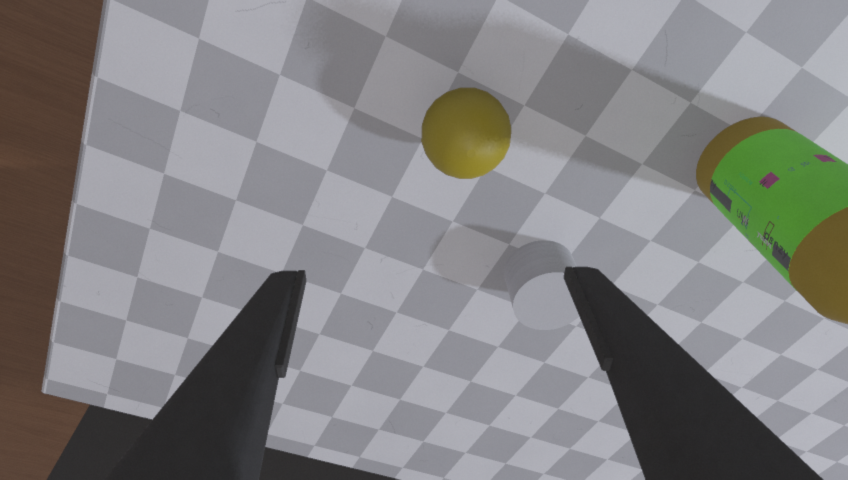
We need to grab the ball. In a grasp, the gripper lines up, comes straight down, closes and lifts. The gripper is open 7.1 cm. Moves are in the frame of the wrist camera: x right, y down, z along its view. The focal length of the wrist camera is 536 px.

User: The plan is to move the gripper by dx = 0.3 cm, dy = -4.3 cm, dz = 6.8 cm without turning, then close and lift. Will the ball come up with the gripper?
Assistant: No

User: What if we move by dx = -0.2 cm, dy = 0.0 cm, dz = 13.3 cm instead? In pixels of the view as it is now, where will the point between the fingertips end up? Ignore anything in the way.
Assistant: [425, 257]

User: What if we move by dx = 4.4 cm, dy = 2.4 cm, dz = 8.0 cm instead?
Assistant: [536, 317]
